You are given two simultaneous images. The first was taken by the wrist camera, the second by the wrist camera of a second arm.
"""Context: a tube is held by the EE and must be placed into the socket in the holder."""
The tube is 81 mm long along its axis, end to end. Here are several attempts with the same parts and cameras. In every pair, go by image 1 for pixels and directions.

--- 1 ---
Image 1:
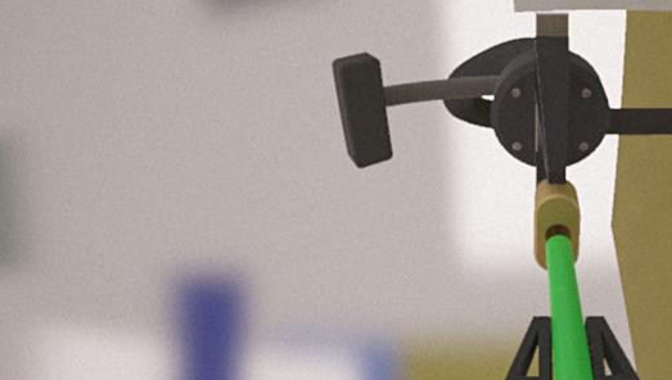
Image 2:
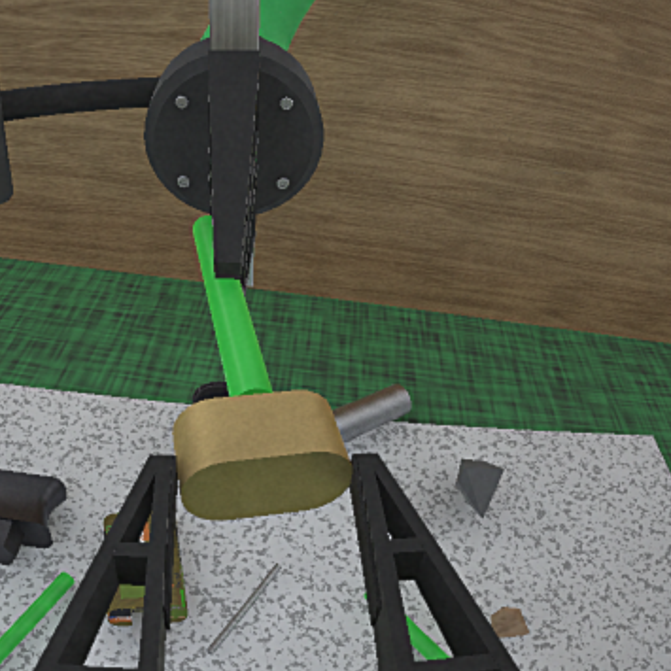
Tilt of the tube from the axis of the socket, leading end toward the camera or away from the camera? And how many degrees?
0°

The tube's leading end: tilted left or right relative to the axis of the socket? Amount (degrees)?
1° left

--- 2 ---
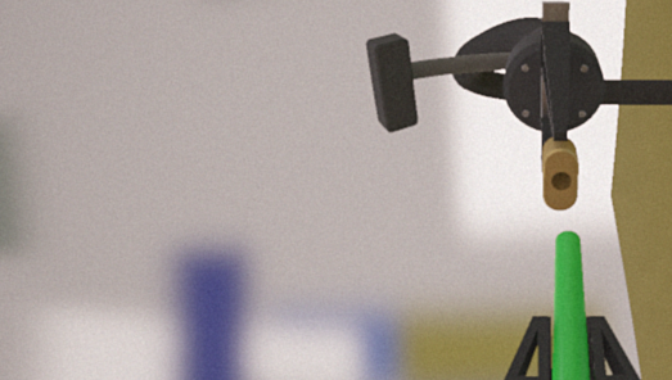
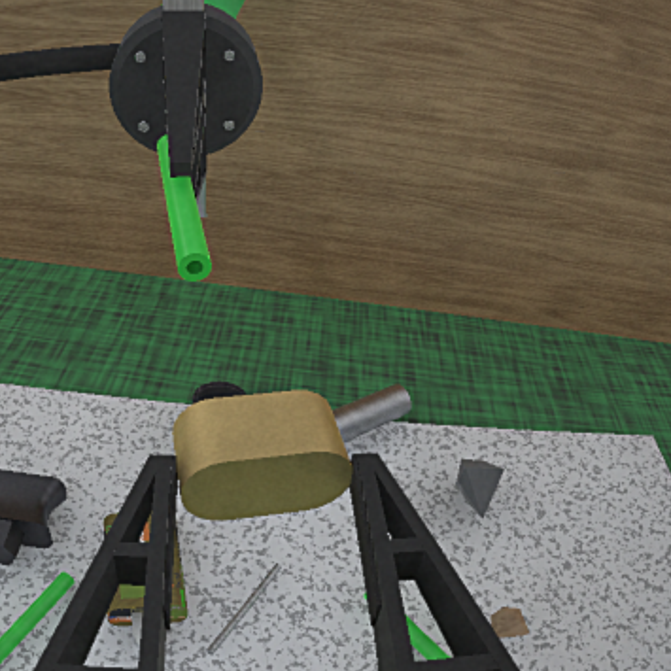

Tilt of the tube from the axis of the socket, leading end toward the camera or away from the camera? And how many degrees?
1° away

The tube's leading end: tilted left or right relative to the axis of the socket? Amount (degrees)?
2° right

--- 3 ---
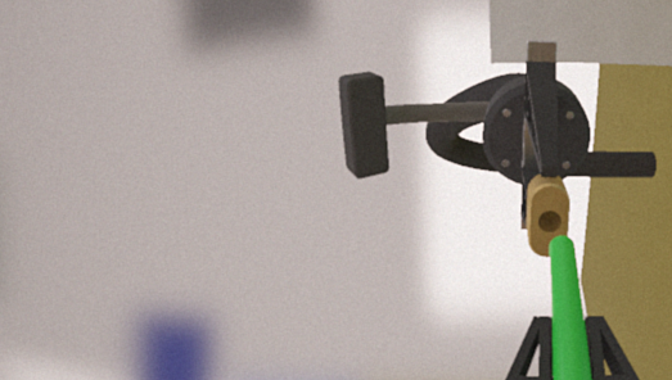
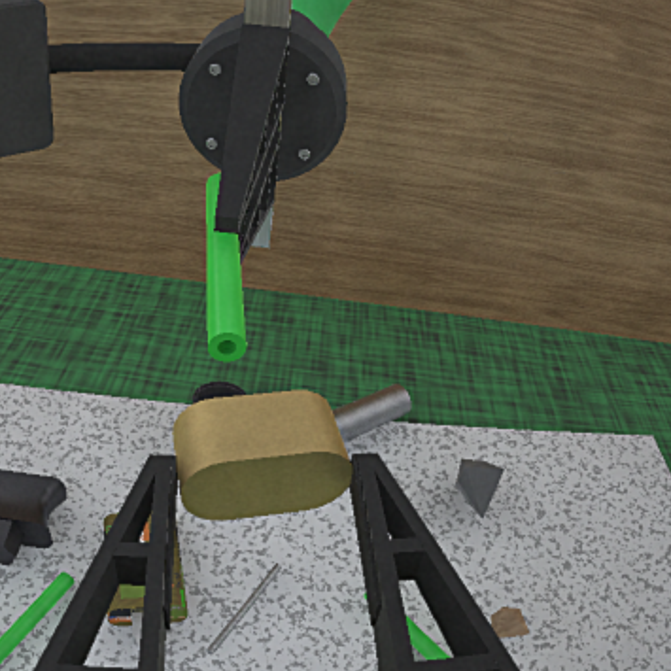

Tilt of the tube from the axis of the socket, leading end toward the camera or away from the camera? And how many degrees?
6° toward

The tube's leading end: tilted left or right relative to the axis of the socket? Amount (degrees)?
4° right

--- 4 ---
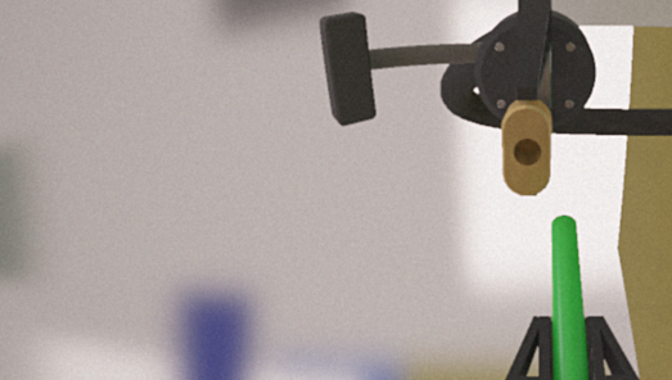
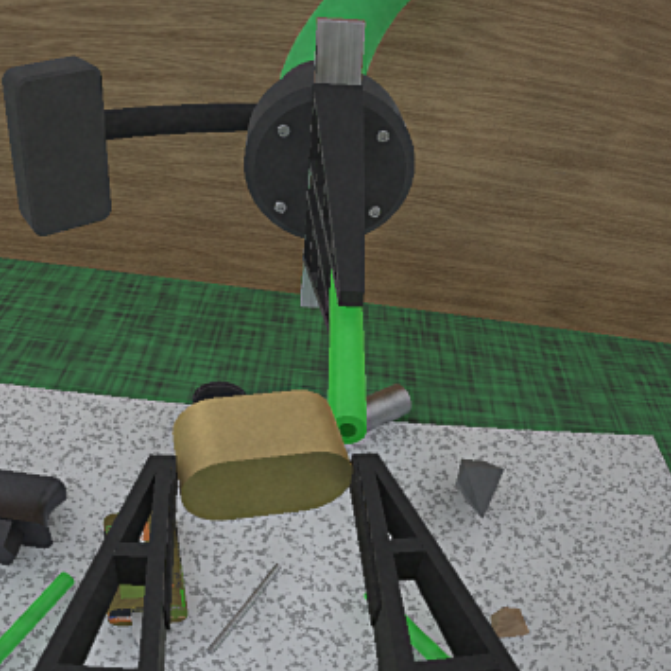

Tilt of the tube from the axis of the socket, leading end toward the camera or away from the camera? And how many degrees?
16° toward

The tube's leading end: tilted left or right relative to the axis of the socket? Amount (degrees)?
1° left
